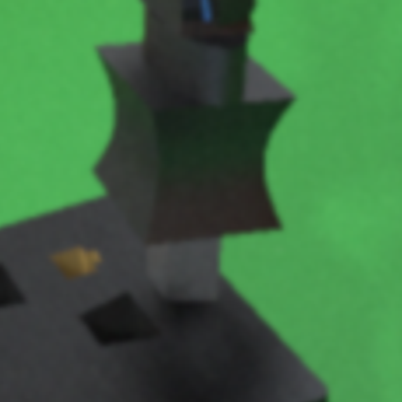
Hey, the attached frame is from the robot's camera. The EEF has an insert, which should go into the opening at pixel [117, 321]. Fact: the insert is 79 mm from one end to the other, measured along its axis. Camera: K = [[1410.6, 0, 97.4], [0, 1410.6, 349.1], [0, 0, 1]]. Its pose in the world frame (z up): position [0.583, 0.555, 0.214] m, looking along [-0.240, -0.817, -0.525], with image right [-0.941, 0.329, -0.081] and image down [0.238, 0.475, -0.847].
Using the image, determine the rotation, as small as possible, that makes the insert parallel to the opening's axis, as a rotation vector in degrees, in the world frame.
[1, 10, 0]
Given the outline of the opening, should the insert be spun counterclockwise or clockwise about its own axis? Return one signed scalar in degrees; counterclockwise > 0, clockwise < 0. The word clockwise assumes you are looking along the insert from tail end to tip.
2
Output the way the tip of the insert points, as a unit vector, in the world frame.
[0.10, -0.02, -0.99]
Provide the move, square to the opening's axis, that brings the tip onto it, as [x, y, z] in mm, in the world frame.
[14.9, 3.4, -1.2]
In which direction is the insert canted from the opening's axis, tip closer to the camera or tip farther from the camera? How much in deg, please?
2 degrees closer
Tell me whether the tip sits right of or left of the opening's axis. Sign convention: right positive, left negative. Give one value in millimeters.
13.4
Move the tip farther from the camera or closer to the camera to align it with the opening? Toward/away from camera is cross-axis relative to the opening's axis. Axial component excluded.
closer
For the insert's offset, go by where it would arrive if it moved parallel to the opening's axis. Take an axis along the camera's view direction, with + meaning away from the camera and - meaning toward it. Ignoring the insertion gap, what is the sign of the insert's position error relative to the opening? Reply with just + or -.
+
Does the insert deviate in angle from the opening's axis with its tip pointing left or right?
left
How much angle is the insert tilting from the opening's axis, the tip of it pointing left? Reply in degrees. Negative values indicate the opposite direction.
10
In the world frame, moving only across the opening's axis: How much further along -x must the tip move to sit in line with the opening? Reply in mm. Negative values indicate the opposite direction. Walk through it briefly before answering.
Move right ≈ -13.4 mm, along [-0.96, 0.28, 0.08]
Move farther from the camera ≈ -7.5 mm, along [-0.28, -0.96, 0.02]
x: -13.4 × -0.96 + -7.5 × -0.28 = 15.0 mm
=> -15.0
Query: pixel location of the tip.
(178, 284)
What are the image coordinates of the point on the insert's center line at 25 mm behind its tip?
(185, 170)
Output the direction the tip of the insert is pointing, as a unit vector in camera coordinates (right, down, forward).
[-0.02, 0.86, 0.52]
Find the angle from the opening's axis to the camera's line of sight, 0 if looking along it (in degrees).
58
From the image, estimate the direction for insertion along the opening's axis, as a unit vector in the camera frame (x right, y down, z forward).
[0.16, 0.83, 0.54]
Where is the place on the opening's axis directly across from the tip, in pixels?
(115, 314)
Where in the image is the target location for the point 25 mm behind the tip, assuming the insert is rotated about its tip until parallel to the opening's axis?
(162, 174)
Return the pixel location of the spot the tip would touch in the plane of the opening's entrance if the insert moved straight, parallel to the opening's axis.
(179, 292)
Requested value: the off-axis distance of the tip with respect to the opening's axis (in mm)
15.4
